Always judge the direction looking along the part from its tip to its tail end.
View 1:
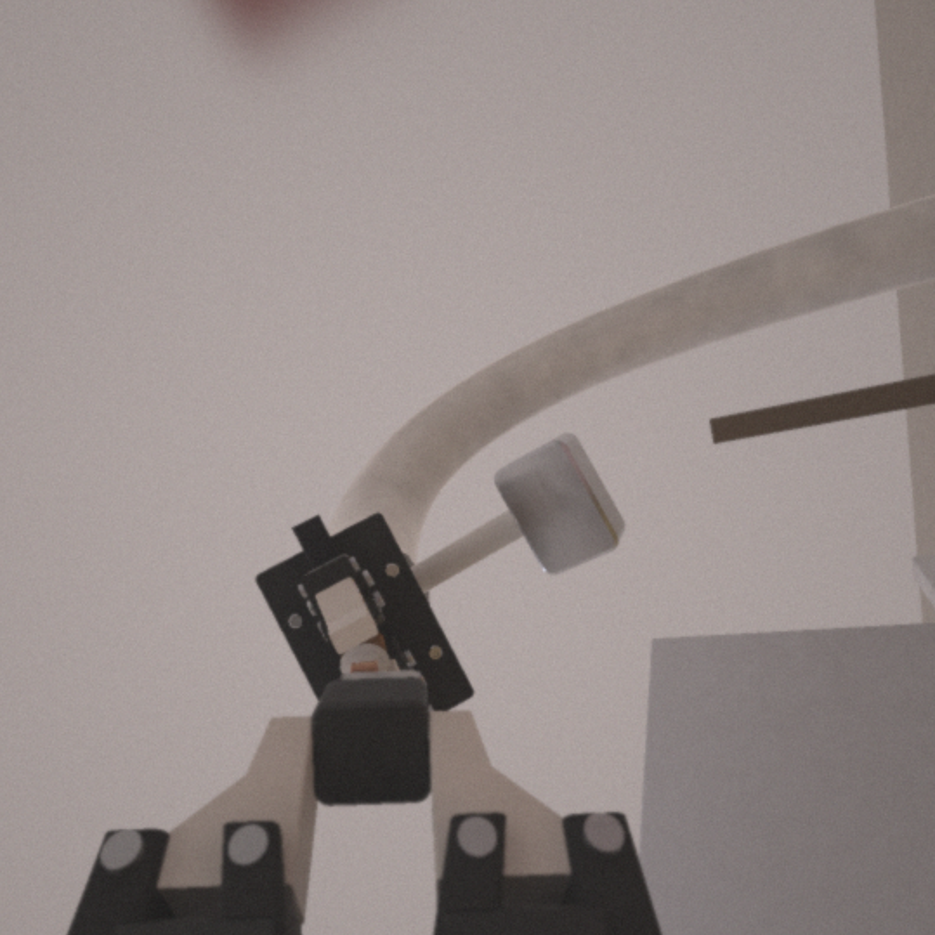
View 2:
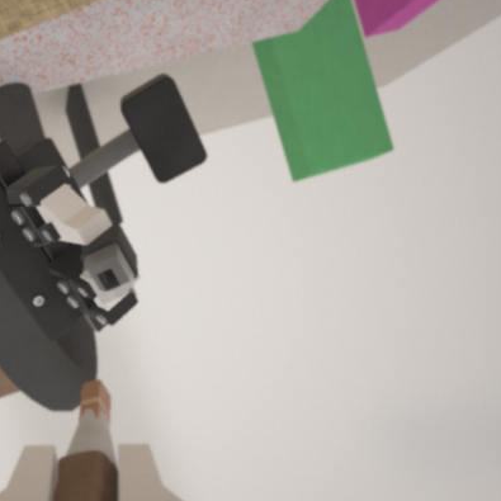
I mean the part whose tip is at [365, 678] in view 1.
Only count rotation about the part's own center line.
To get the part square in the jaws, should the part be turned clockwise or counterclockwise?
Counterclockwise
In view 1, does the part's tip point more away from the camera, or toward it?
Toward
